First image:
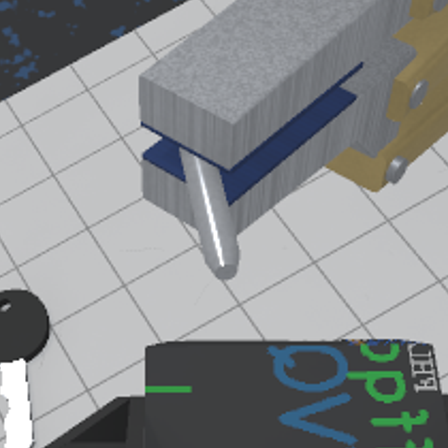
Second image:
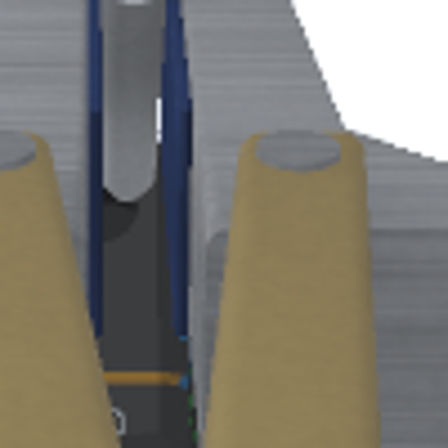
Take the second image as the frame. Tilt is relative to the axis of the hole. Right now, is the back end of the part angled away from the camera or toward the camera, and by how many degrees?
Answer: Away from the camera, 7 degrees

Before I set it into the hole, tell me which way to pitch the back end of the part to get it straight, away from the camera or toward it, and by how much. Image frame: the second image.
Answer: Toward the camera by 7°

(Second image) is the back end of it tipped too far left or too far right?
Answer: right

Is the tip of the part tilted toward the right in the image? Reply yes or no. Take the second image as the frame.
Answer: no

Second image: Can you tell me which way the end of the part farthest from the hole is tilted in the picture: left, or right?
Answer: Right

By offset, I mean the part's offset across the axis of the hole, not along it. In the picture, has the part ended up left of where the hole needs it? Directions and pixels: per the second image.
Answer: No

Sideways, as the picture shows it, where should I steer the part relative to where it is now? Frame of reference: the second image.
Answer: Further left

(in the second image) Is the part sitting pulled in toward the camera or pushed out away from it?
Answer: Pulled in toward the camera, 3.3 mm.
